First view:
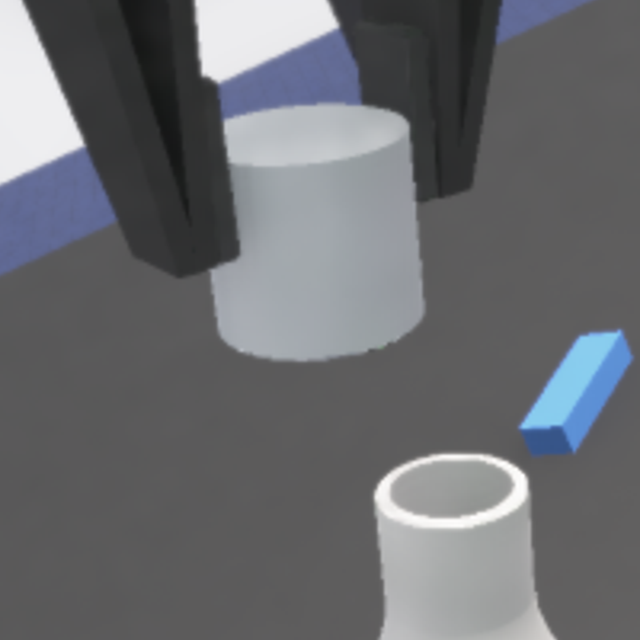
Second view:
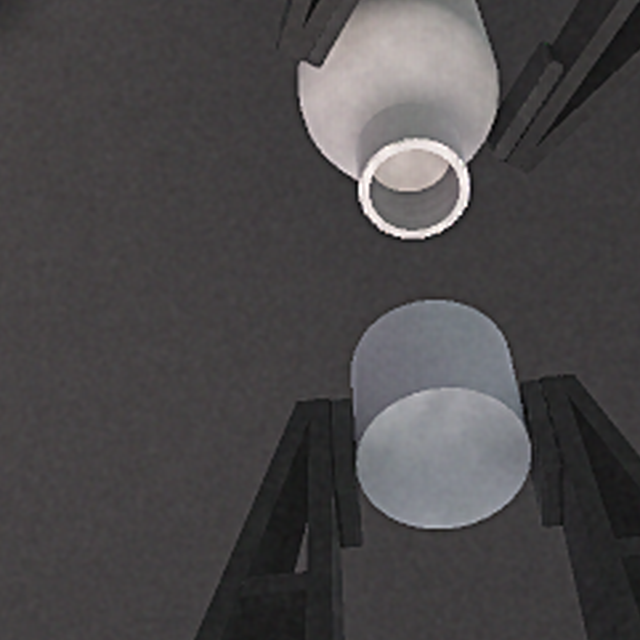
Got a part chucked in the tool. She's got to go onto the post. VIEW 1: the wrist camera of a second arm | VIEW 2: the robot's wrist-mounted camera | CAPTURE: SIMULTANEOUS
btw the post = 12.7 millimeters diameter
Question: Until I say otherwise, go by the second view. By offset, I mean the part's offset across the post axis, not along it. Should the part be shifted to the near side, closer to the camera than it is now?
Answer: Yes

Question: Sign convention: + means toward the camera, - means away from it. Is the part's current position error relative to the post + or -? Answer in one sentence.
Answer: The error is -.
